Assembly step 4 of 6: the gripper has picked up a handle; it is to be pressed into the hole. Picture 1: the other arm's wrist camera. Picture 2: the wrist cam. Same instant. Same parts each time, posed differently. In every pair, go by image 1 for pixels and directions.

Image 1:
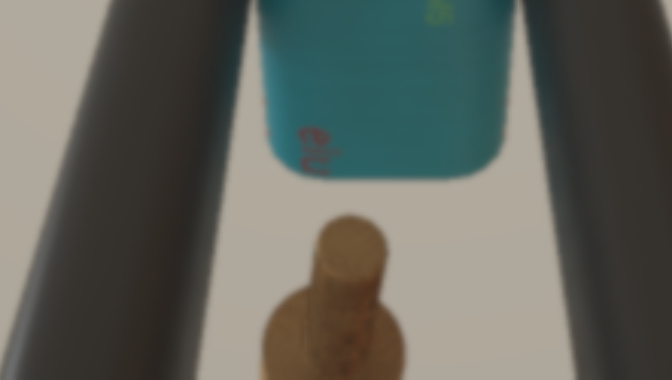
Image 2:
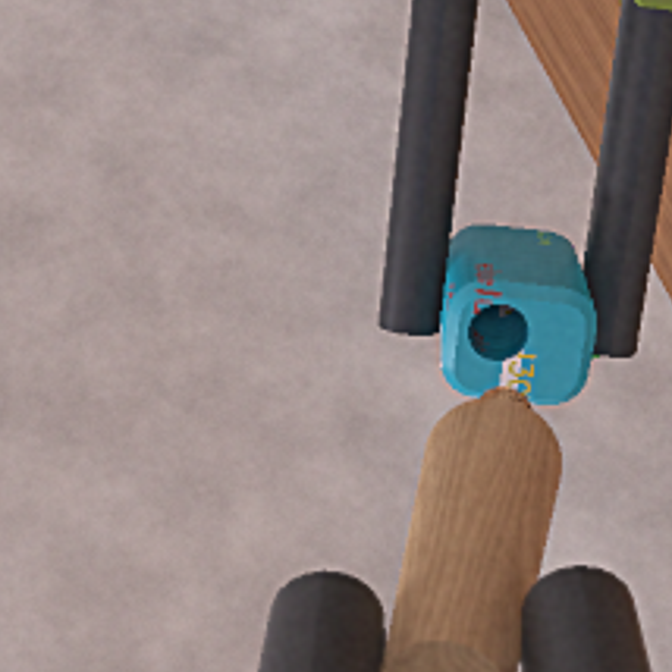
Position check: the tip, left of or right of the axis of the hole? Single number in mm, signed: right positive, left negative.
0

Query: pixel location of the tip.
(352,244)

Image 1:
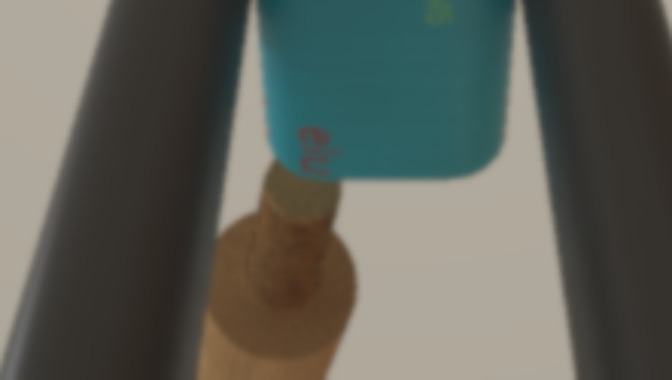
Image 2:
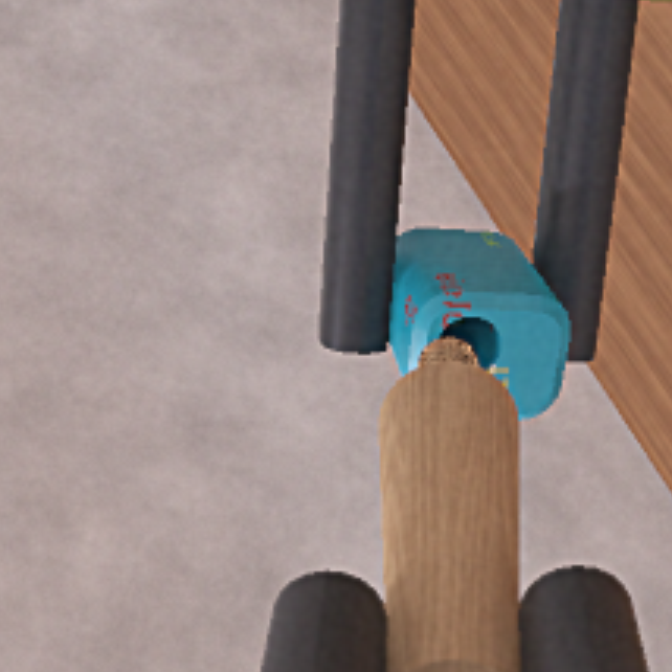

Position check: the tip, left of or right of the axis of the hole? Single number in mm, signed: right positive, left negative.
-6

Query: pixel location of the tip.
(303,181)
